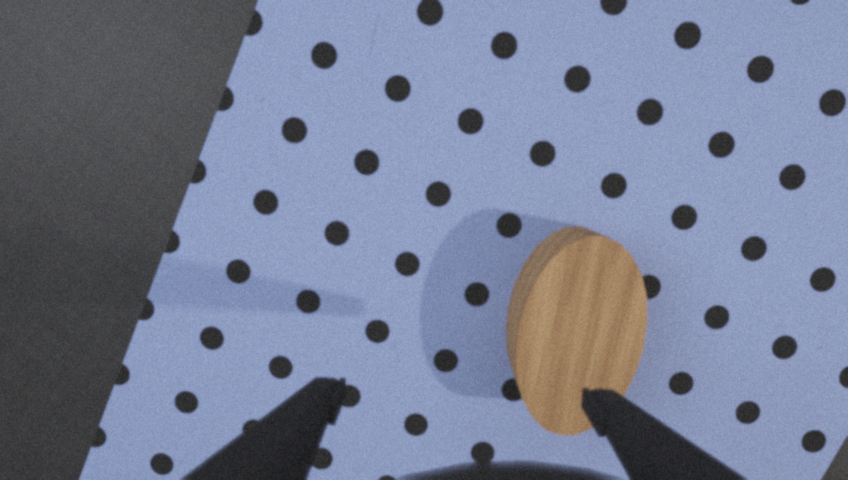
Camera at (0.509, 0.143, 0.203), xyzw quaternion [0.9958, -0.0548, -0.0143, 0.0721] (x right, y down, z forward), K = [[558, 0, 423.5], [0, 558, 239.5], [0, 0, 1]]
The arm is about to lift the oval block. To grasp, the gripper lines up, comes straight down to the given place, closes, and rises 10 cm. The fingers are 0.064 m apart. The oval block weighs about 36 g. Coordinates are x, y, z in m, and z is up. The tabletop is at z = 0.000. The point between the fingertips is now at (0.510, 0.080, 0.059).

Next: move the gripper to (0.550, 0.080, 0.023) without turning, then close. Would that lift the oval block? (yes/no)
yes

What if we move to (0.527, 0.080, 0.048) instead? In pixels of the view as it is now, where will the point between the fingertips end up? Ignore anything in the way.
(521, 370)

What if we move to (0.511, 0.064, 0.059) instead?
(474, 445)
